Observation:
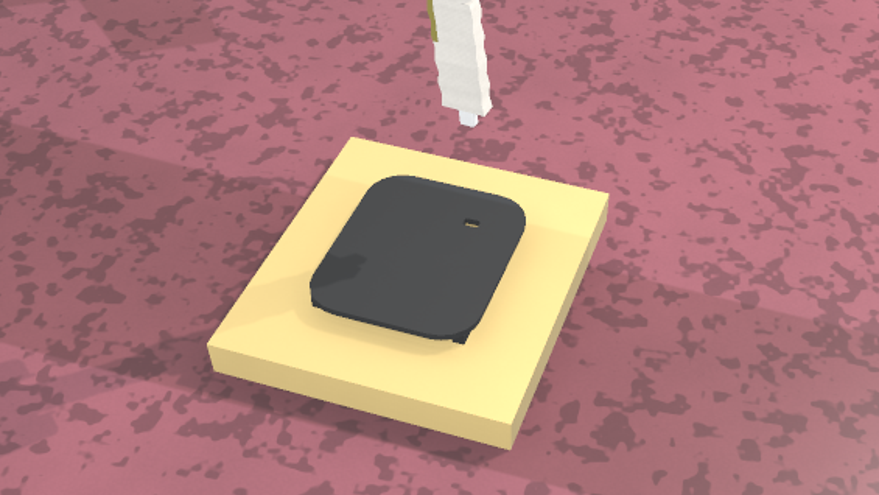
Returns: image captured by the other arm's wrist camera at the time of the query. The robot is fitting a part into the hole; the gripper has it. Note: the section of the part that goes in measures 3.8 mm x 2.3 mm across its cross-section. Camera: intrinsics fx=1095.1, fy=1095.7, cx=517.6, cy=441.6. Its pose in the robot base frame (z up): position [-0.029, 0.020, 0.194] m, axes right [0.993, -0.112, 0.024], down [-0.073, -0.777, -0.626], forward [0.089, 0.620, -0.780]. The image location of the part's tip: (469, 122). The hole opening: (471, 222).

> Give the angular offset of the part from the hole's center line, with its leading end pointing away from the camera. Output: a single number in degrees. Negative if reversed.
2

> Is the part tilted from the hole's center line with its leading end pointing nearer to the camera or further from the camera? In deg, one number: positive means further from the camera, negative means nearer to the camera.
2

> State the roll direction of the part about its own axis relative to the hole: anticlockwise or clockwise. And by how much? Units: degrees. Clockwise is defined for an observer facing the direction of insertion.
Can't tell exactly from this view: probably between 20° clockwise and 17° anticlockwise. A closer look or another angle would help.

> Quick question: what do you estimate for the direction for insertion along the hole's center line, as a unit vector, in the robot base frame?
[0.00, 0.00, -1.00]

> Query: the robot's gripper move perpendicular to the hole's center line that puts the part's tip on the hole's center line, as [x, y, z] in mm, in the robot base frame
[0.3, 0.9, 0.0]

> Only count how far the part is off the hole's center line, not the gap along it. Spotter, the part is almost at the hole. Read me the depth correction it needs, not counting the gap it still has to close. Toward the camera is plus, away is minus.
-1.0 mm

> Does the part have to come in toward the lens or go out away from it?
out

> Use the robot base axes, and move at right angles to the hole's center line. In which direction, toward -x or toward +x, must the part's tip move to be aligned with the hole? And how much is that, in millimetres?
+x, 0.3 mm

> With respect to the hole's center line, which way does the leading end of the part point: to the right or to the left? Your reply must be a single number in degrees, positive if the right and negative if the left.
6

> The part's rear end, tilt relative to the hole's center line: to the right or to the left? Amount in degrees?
Left, 6°

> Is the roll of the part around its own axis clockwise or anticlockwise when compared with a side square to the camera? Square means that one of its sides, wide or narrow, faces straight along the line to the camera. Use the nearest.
Clockwise
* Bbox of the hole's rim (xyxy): [462, 218, 480, 227]
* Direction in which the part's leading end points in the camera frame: [0.08, 0.60, 0.80]
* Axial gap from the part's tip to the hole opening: 30.1 mm
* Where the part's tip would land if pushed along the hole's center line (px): (470, 225)
